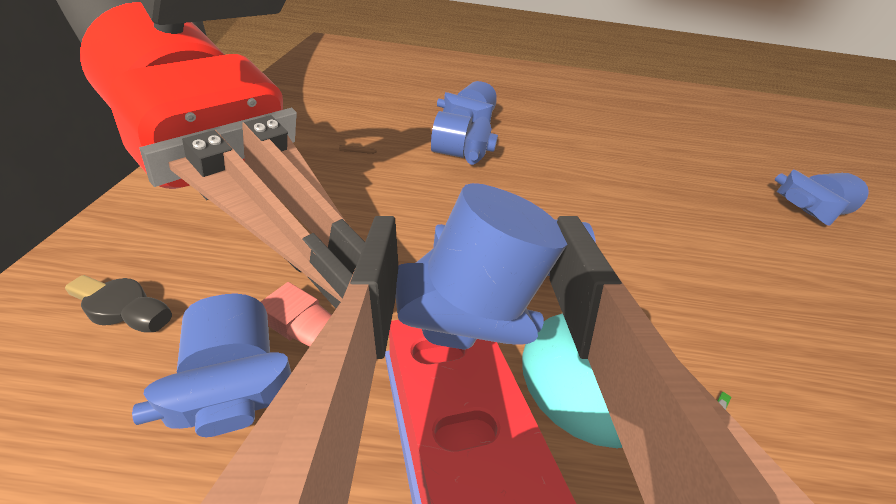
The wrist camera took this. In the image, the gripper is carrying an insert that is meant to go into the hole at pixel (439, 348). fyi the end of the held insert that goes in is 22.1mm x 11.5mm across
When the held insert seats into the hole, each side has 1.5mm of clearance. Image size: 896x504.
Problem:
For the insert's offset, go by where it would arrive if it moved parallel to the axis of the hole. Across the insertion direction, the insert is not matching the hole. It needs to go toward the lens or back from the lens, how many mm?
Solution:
Back from the lens, 19.2 mm.
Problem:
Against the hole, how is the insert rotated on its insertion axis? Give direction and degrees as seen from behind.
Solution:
Clockwise 6.1°
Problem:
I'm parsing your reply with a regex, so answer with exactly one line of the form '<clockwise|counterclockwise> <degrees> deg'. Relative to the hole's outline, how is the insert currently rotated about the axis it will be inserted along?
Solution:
clockwise 6.1 deg
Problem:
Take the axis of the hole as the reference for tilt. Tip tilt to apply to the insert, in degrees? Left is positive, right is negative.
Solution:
-18.2°
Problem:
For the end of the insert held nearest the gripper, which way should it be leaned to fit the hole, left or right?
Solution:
left
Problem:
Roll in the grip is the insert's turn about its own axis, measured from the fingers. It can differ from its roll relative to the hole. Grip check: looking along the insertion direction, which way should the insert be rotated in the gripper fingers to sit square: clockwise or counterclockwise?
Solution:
Clockwise
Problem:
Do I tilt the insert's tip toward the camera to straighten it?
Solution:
No.
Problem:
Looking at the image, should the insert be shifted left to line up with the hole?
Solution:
Yes
